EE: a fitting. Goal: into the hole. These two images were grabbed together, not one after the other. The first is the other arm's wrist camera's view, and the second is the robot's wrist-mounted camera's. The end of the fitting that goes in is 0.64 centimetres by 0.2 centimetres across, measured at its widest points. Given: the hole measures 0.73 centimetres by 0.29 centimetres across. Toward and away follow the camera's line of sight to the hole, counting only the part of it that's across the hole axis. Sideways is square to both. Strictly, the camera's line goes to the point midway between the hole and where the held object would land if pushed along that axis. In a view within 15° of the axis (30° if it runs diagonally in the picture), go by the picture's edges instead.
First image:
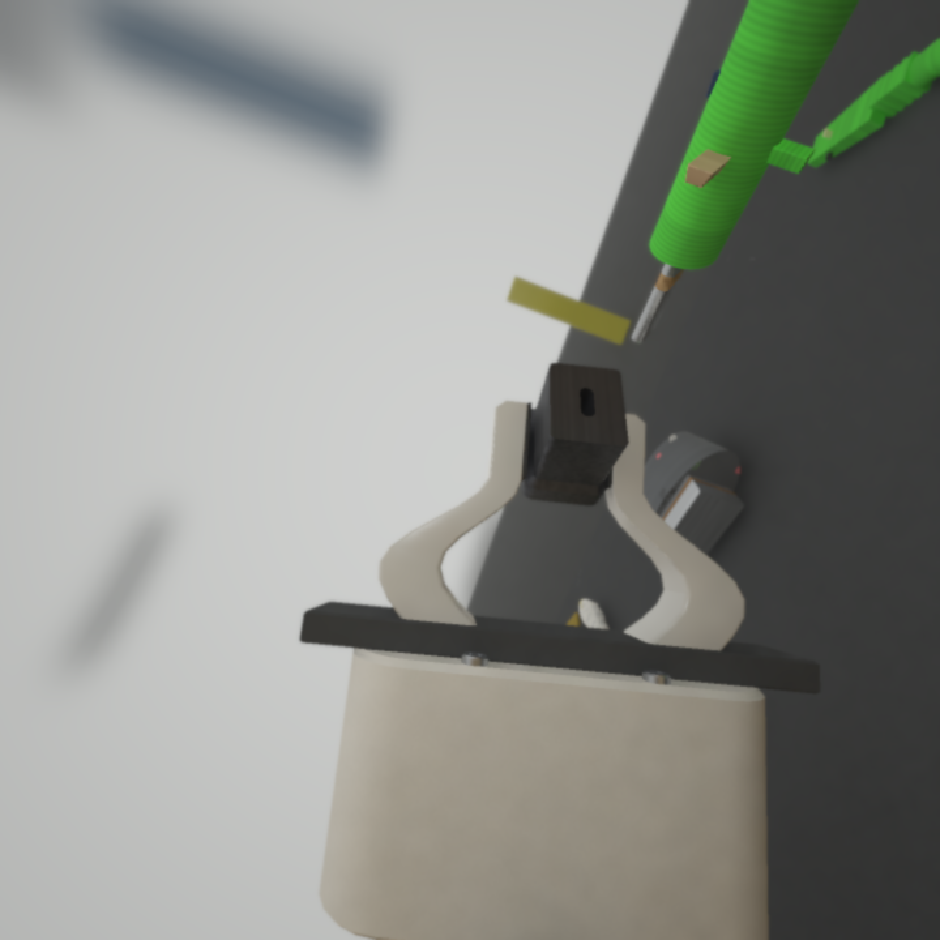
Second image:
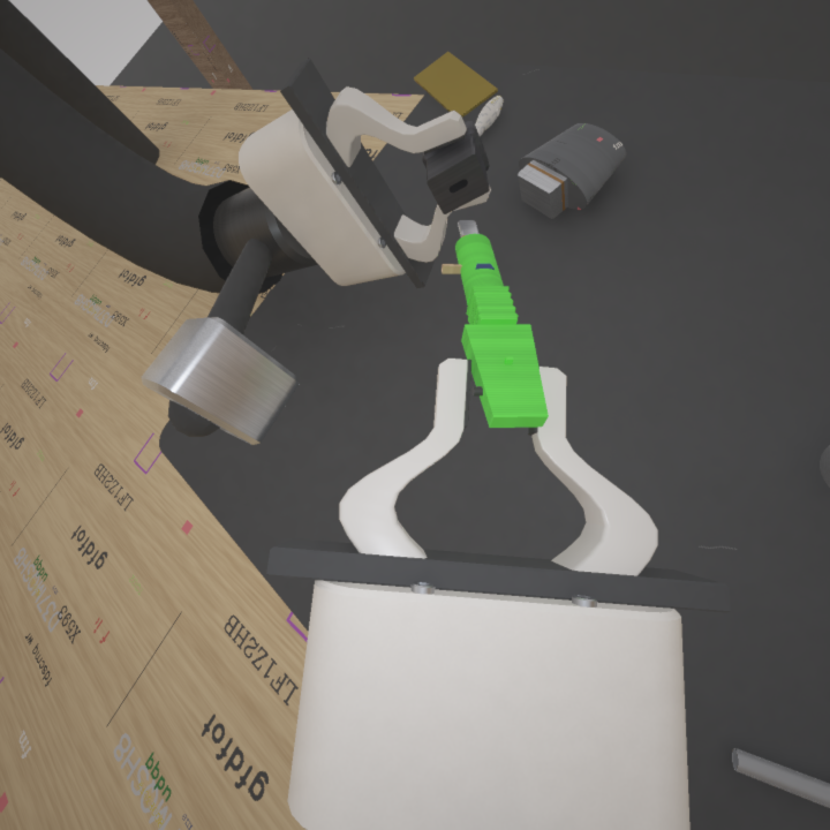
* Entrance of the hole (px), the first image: [587, 402]
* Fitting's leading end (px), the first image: [643, 333]
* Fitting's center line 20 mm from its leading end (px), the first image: [704, 206]
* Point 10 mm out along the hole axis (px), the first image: [603, 366]
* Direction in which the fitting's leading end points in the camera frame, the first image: [-0.08, 0.57, 0.81]
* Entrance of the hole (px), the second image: [458, 186]
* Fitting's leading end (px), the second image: [466, 222]
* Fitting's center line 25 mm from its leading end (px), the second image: [477, 265]
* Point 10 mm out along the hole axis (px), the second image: [460, 201]
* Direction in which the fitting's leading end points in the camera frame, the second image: [-0.07, -0.82, 0.58]
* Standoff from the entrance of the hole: 18.1 mm
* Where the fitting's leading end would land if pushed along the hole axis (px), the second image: [463, 194]
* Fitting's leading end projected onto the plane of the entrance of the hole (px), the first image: [606, 403]
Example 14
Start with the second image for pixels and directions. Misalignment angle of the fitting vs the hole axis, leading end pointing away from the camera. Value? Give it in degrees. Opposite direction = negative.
1
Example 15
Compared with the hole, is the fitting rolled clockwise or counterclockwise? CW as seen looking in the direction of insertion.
Clockwise
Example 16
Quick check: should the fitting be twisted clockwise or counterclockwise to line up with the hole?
counterclockwise
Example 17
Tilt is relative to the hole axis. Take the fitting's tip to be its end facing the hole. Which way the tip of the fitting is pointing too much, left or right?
It points too much to the left.
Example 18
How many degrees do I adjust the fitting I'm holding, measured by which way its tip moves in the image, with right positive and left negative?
4°
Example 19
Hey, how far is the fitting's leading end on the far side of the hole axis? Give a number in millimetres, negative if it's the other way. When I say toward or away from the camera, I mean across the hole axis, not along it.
3.6
